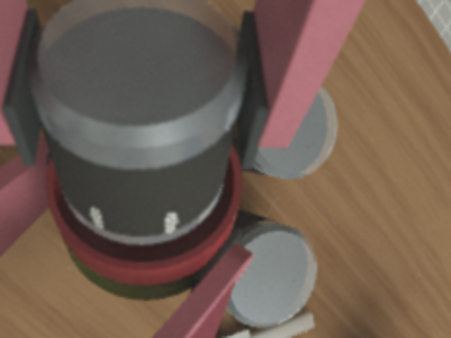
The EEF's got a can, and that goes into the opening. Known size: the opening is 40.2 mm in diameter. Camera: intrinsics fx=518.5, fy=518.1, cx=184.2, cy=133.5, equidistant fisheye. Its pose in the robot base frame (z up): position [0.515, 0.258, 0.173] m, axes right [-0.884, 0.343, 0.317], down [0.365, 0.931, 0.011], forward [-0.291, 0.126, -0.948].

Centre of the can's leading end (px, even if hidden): (141, 172)
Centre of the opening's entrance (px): (143, 176)
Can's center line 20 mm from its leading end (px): (139, 116)
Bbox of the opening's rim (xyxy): [53, 103, 234, 262]
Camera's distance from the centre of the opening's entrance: 11.4 cm
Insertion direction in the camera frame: [-0.04, 0.56, 0.83]
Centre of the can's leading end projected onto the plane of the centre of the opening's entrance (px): (142, 185)
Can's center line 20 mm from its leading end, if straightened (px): (138, 116)
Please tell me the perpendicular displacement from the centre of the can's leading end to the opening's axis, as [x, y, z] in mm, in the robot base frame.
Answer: [-1.2, -1.6, -1.3]
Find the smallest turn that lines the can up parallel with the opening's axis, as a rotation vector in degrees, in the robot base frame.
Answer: [0, 0, 0]
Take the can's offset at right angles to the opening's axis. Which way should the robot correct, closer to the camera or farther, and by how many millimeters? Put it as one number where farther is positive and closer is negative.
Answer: +2 mm
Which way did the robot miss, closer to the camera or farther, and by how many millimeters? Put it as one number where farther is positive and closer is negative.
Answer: -2 mm
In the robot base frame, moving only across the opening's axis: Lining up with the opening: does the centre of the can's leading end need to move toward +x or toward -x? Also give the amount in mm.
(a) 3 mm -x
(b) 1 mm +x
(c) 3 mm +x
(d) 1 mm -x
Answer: d
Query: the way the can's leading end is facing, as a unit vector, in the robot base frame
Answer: [0.00, 0.61, -0.79]
